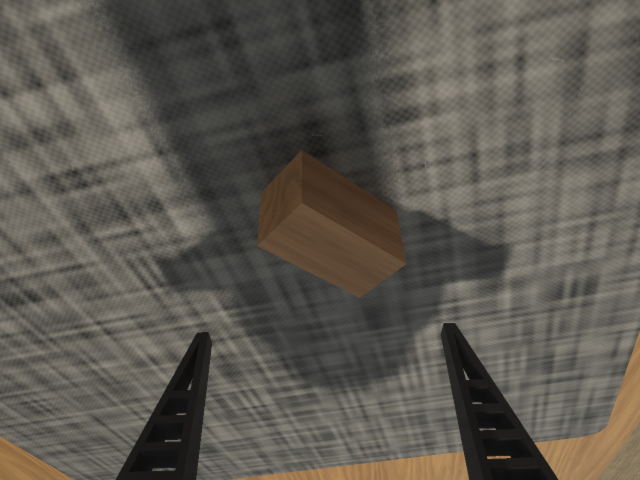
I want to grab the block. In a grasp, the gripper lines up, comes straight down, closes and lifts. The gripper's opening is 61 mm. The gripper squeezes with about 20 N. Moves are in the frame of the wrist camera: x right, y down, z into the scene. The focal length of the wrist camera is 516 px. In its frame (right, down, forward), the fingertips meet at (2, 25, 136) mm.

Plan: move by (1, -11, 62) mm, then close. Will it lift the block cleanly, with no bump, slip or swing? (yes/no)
no
